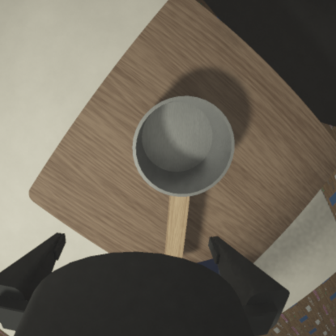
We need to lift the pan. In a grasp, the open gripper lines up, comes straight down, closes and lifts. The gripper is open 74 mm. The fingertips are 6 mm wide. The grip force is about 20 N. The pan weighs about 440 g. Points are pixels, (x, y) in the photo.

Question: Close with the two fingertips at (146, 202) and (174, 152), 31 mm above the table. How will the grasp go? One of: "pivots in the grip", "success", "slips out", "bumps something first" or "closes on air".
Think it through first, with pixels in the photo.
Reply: Way in: clear.
The fingers overlap it by 32 mm from their tips.
Width at the pads: 5 mm
Once gripped, the pads press on it about 5° from head-on.
Weight: about 440 g
Center of mass: (179, 150), 44 mm horizontally from the middle of where it's gripped
The pads can hold that.
Answer: success
